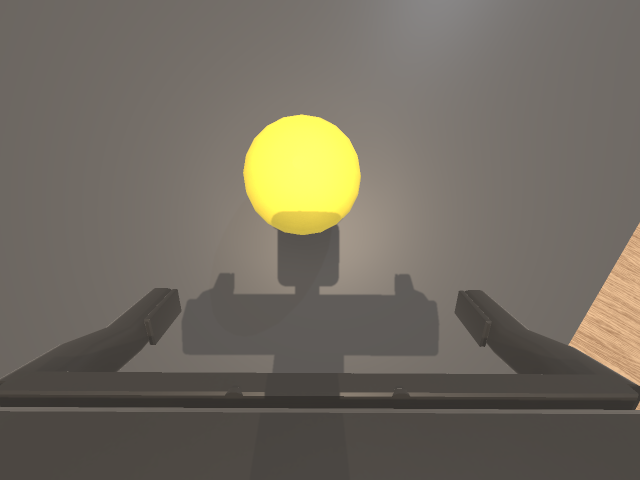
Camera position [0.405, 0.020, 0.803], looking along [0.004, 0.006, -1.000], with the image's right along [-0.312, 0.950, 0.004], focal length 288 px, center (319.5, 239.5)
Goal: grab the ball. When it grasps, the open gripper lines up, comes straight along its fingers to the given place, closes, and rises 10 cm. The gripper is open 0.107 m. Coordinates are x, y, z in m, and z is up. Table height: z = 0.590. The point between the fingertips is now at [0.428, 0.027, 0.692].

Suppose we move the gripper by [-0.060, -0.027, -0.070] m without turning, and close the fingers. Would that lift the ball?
Yes

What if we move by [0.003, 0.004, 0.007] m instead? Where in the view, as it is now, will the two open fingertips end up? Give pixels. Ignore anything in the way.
[179, 314] and [472, 316]

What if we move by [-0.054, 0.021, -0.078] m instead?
[293, 205] and [455, 207]

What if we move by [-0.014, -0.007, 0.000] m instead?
[174, 259] and [450, 261]

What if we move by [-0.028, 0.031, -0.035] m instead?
[287, 252] and [497, 253]

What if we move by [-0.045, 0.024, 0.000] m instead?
[275, 209] and [550, 211]

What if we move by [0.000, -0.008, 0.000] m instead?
[161, 293] and [437, 295]

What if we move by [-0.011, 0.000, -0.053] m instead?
[231, 261] and [418, 262]

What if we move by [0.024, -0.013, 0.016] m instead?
[98, 366] and [419, 368]
